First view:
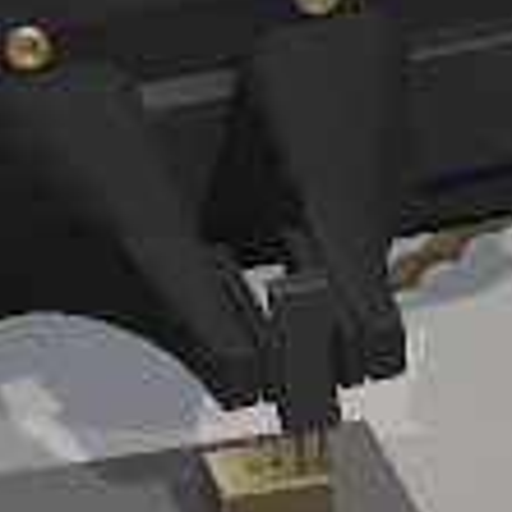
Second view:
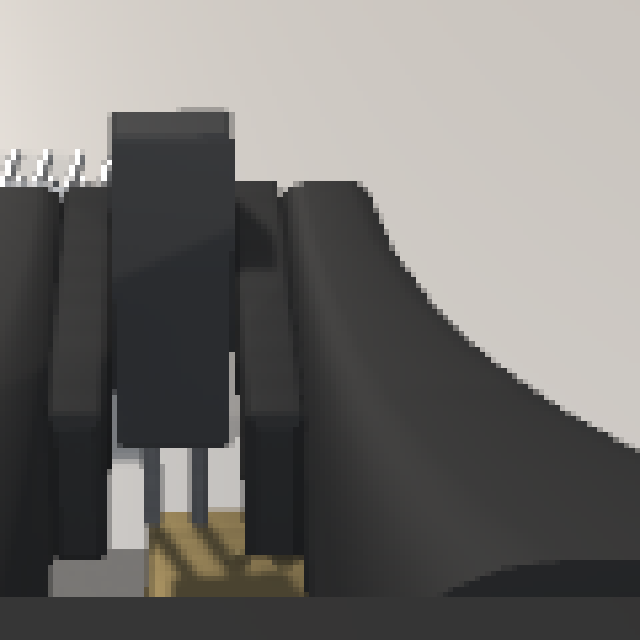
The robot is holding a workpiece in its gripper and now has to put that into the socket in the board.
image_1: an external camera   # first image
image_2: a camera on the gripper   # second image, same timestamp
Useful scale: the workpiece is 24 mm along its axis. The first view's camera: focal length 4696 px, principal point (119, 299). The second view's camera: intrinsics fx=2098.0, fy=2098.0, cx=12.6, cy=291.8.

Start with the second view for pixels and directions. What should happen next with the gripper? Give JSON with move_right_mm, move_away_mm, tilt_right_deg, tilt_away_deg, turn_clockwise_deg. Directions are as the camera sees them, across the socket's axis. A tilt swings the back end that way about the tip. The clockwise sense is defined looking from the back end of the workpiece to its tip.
{"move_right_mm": 4.5, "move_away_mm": -3.5, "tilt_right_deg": -3, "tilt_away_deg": -2, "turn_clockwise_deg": 1}
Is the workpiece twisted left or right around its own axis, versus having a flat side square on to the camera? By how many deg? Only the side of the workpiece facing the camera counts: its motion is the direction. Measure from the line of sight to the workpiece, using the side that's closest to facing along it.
Unclear from this view: probably between 26° left and 5° right. I'd look again from closer, or from another side.
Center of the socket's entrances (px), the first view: (265, 464)
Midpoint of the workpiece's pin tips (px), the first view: (313, 471)
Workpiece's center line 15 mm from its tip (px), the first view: (303, 352)
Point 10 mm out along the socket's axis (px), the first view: (261, 384)
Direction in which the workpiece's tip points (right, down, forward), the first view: [0.09, 0.86, 0.50]
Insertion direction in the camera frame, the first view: [0.05, 0.89, 0.46]
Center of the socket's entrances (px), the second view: (261, 559)
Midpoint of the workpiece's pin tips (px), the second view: (176, 521)
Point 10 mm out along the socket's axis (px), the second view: (253, 404)
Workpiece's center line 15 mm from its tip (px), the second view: (172, 281)
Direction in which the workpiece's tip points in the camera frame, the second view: [0.05, 0.88, 0.48]
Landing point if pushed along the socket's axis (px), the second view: (176, 524)
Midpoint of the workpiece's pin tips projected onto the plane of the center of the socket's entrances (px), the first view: (314, 473)
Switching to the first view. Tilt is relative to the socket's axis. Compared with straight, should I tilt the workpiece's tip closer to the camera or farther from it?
Closer to the camera.
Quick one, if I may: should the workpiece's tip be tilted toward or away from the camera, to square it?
Toward
